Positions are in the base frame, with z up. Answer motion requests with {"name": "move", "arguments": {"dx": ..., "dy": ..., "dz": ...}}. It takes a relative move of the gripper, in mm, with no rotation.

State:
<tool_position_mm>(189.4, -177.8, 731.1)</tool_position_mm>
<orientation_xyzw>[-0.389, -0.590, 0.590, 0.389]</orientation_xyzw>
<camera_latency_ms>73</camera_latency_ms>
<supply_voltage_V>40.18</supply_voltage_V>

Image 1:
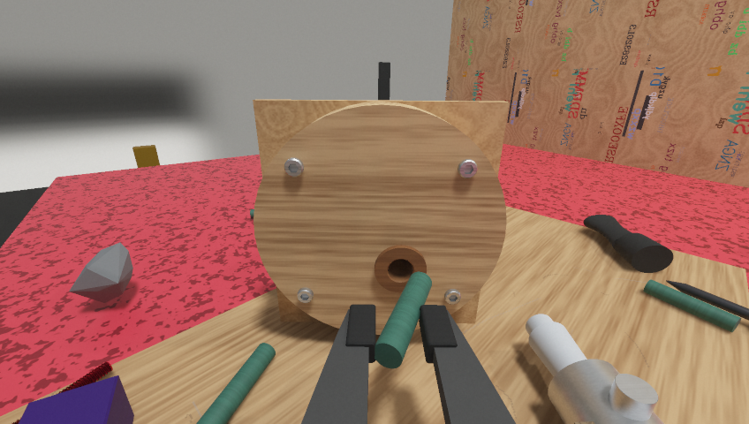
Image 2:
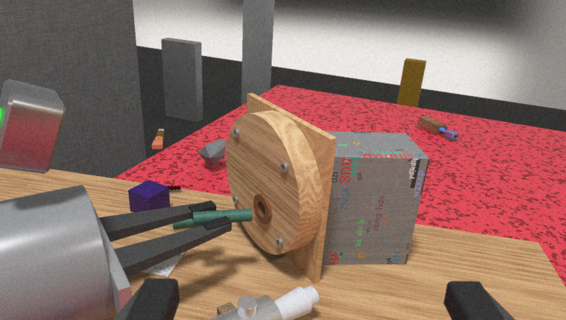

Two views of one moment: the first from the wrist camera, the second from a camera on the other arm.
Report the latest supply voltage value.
40.18 V
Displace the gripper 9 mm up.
{"name": "move", "arguments": {"dx": 0.0, "dy": 0.0, "dz": 9.0}}
